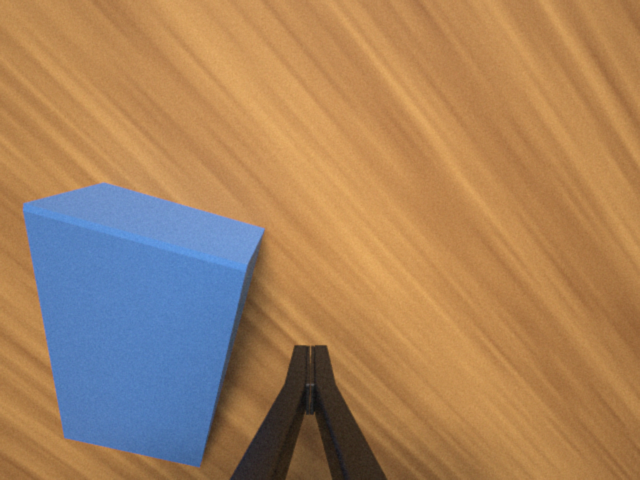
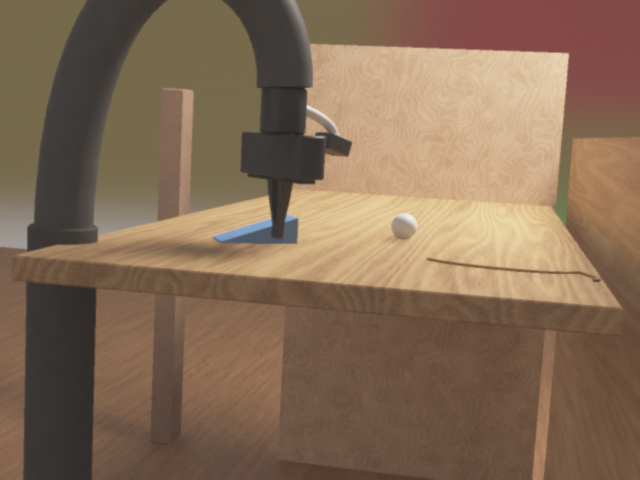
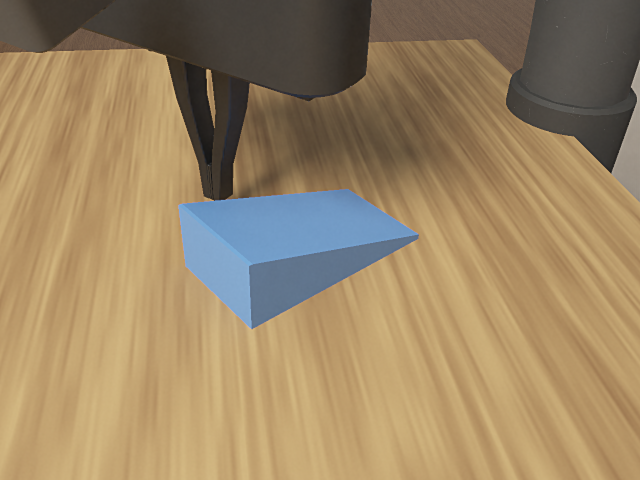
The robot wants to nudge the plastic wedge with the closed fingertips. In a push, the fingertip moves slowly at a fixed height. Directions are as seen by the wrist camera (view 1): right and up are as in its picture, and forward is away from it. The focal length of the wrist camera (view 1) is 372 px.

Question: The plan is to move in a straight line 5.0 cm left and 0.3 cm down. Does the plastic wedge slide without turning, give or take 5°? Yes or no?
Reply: No
